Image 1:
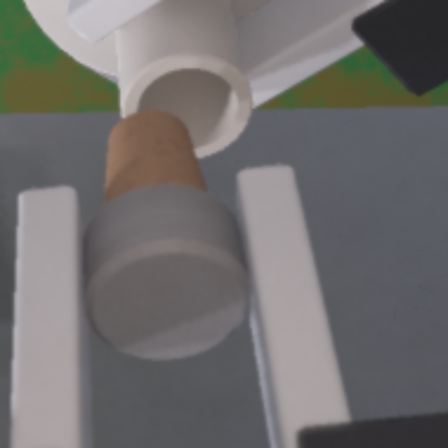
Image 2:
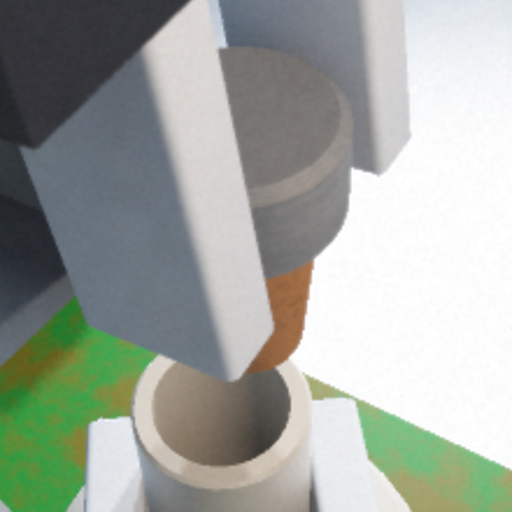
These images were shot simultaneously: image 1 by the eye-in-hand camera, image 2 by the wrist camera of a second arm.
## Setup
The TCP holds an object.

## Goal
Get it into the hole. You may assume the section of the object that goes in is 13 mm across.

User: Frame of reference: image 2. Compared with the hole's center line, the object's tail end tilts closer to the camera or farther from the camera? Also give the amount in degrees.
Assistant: 0°
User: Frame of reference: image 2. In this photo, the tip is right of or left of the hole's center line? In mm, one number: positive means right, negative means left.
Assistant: 3
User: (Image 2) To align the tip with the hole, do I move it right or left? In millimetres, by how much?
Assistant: left, 3 mm
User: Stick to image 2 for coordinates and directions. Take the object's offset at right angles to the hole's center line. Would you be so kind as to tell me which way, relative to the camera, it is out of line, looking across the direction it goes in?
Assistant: Away from the camera
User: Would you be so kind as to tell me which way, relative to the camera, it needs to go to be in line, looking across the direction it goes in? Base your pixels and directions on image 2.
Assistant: Toward the camera
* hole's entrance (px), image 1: [187, 109]
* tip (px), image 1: [149, 142]
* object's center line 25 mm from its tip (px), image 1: [167, 289]
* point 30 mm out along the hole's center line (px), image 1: [213, 275]
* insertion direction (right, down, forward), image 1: [-0.06, -0.50, 0.86]
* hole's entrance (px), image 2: [220, 403]
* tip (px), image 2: [249, 326]
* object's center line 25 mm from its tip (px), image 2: [236, 138]
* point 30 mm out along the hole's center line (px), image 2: [202, 190]
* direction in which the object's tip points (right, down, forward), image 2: [0.07, 0.67, 0.74]
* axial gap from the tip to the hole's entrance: 6 mm
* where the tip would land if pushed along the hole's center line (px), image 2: [250, 363]
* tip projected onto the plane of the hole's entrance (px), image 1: [146, 113]
